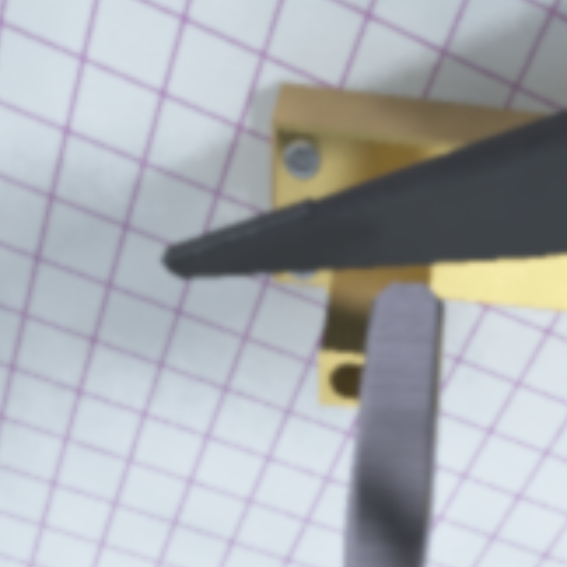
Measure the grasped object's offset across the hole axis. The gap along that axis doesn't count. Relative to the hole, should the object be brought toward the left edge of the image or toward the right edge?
It should be brought toward the left edge.

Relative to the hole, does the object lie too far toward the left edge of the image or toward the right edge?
It lies too far toward the right edge.

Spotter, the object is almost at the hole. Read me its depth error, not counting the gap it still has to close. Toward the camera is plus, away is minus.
+23.8 mm

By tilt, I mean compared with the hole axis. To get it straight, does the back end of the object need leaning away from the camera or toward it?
Toward the camera

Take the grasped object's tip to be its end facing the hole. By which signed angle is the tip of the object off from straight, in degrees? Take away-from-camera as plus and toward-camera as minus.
-2.5°
